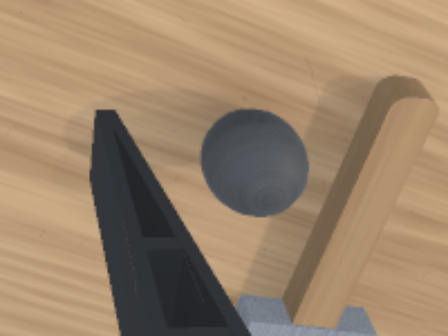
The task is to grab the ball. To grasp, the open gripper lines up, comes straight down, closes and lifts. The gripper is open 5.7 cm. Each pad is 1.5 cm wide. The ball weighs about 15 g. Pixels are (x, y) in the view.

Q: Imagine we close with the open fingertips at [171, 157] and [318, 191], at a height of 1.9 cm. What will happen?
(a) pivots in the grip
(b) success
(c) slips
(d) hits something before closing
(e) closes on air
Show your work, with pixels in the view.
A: Way in: clear.
The fingers overlap it by 1.8 cm from their tips.
Width at the pads: 3.5 cm
Once gripped, the pads press on it head-on.
Weight: about 15 g
Center of mass: [253, 161], 0.6 cm horizontally from the middle of where it's gripped
The pads can hold that.
Answer: b
